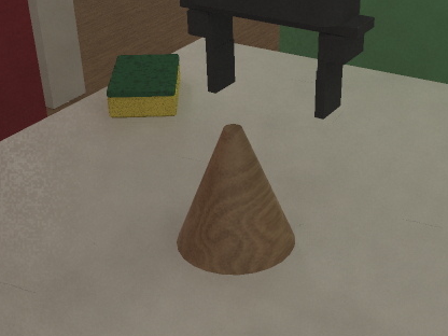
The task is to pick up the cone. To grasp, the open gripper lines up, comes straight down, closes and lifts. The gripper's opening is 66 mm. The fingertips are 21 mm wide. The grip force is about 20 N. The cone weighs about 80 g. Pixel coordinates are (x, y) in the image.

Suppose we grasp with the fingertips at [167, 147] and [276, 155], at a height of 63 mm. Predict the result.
It's held firmly, and lifts cleanly.
